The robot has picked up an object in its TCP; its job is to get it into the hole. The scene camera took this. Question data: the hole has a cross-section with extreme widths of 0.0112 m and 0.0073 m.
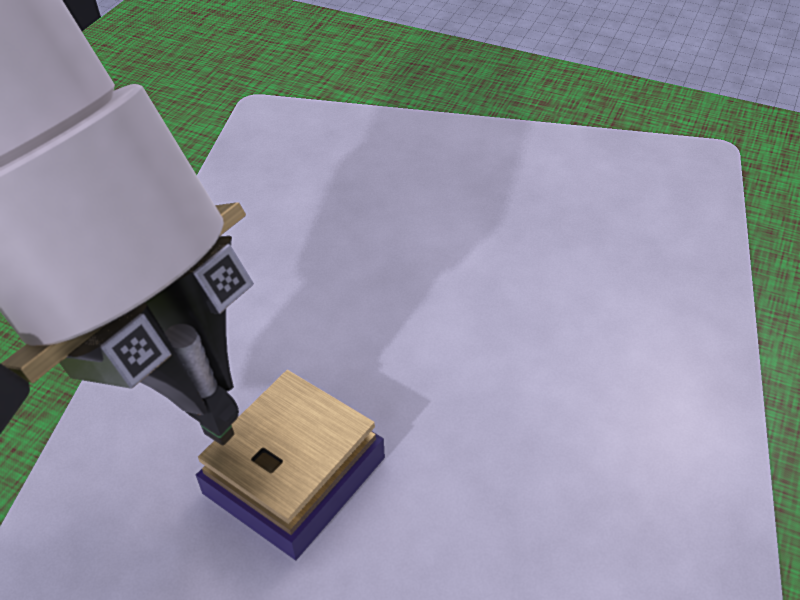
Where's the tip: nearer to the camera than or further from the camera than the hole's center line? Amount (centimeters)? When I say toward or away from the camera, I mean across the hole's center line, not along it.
Further, 1.30 cm
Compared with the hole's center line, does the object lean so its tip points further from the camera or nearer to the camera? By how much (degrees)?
Nearer, 1°
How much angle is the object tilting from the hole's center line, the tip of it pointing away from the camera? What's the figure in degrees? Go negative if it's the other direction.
-1
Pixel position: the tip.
[219, 434]
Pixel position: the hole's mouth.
[267, 460]
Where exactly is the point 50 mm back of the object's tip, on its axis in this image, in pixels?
[185, 349]
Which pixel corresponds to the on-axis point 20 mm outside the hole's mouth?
[259, 430]
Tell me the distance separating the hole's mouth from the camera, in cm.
34.5 cm
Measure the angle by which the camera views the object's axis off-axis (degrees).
38°
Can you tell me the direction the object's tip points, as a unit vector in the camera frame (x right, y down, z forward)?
[0.08, 0.68, 0.73]
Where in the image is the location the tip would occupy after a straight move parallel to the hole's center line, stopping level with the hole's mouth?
[222, 444]
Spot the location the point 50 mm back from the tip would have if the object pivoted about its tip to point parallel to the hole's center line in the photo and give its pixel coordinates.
[194, 350]
